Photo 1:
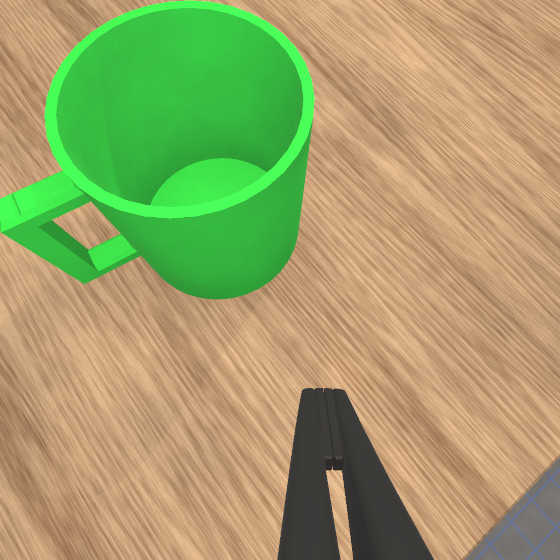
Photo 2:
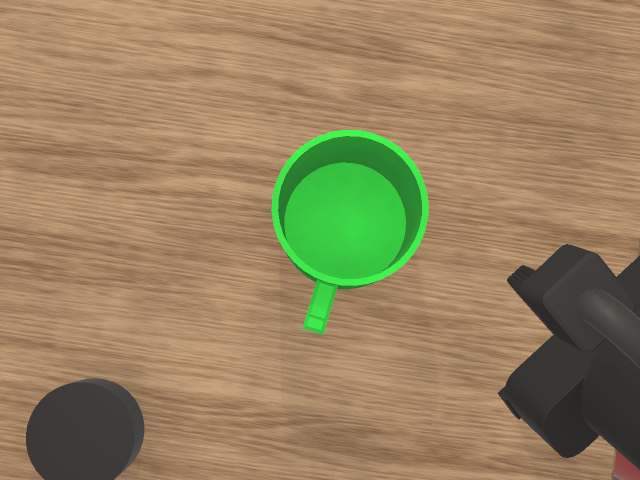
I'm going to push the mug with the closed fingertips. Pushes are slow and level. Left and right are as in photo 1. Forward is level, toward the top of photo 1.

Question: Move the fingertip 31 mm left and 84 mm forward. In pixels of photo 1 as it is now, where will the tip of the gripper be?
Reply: (231, 154)

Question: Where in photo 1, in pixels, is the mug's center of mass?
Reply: (196, 192)

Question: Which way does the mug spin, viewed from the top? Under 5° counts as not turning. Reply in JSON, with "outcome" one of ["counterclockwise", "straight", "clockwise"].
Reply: {"outcome": "counterclockwise"}

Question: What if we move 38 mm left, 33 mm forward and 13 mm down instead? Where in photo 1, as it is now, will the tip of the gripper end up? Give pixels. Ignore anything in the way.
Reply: (209, 297)

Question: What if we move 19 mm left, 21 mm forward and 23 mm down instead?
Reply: (264, 336)

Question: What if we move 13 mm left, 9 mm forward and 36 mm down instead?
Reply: (279, 371)
